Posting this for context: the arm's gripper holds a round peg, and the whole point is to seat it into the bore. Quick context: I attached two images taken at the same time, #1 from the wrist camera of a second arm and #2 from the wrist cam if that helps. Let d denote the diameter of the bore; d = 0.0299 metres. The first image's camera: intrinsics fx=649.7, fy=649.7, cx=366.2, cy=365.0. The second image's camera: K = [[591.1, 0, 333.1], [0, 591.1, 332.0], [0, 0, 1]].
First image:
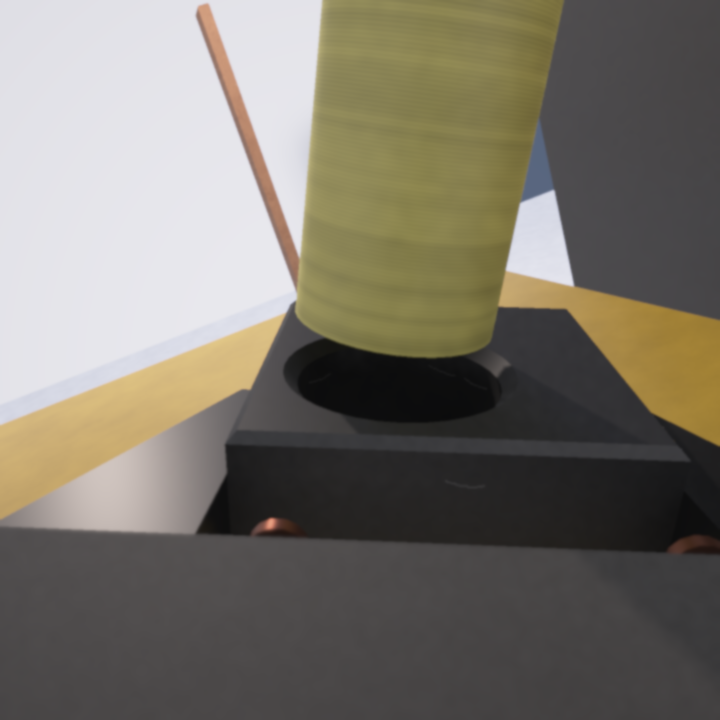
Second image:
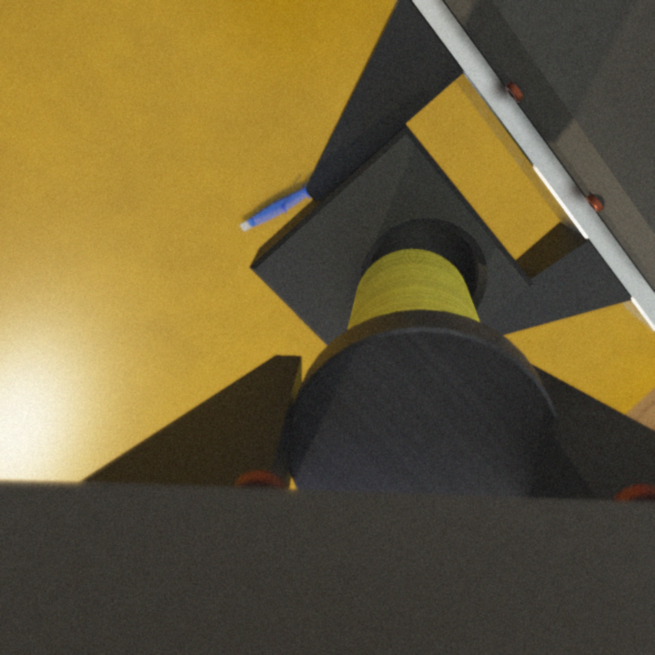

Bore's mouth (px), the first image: x=399, y=368
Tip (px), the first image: x=393, y=318
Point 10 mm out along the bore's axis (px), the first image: x=402, y=303
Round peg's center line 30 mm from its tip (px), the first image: x=425, y=105
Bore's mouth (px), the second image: x=423, y=280
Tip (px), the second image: x=411, y=304
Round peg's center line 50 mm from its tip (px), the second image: x=416, y=388
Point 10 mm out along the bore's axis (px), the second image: x=427, y=294
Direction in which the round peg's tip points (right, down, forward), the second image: [0.10, -0.35, 0.93]
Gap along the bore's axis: 5.9 mm
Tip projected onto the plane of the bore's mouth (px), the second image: x=409, y=296
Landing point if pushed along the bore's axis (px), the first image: x=392, y=354

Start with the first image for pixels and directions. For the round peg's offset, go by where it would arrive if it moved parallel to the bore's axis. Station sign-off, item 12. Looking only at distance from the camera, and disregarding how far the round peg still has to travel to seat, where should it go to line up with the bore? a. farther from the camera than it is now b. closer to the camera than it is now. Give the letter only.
b

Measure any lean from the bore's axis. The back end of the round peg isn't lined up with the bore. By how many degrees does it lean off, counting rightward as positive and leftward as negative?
+6°

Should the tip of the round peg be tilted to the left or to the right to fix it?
The tip should be tilted to the right.
